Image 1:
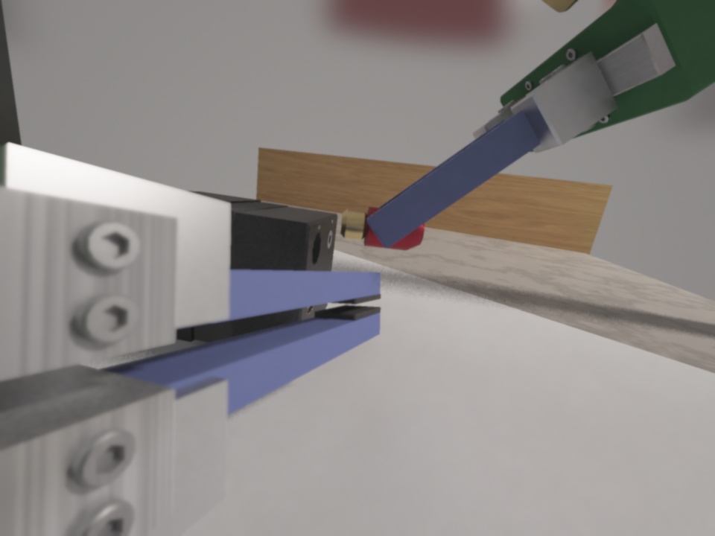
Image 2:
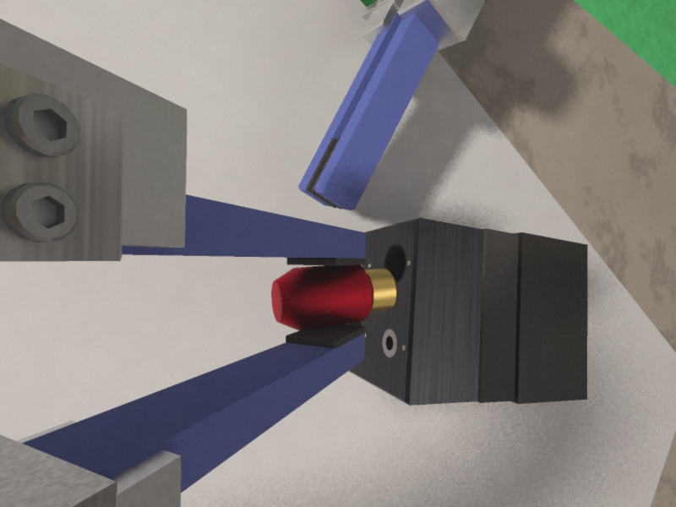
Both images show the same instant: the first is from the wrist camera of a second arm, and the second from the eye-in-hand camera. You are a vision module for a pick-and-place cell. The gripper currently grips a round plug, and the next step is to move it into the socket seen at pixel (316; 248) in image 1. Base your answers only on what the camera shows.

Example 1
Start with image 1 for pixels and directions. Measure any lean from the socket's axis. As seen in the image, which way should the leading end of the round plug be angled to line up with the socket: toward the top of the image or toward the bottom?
top
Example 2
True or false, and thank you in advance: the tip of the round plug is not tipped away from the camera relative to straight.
True
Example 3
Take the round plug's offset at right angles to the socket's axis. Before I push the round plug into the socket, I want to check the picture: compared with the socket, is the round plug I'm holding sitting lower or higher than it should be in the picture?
higher
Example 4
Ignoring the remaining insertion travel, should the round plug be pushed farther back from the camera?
No.
